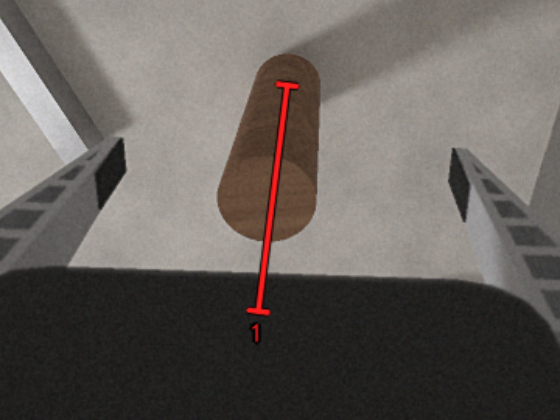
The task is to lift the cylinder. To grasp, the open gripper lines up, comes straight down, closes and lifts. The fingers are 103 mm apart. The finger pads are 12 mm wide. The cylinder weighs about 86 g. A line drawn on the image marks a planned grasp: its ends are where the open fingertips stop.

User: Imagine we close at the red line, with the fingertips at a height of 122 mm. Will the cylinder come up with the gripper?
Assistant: No
